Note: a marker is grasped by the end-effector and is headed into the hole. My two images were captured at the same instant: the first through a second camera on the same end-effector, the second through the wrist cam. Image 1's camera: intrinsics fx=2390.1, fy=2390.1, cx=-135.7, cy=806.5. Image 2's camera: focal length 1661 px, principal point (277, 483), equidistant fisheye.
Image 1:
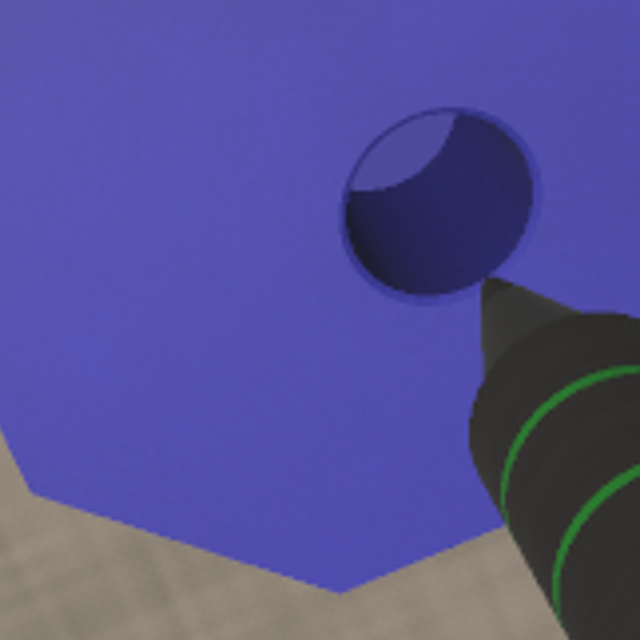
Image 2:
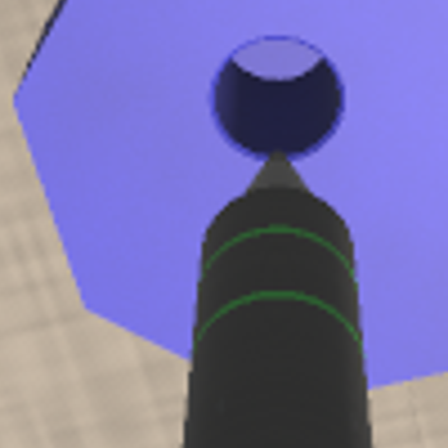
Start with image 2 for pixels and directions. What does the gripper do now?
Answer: It's lined up and straight, so push it straight in.
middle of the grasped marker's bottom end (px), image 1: (491, 285)
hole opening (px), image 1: (440, 208)
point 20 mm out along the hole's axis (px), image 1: (491, 284)
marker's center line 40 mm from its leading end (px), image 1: (626, 486)
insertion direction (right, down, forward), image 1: [0.00, -0.52, 0.86]
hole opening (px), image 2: (277, 100)
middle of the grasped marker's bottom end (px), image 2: (277, 156)
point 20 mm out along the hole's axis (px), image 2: (277, 156)
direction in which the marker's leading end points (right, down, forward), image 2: [0.00, -0.54, 0.84]
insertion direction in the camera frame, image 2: [0.00, -0.54, 0.84]
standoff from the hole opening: 20 mm
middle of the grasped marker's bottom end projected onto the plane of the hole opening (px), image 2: (277, 100)
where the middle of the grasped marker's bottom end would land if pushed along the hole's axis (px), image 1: (440, 209)
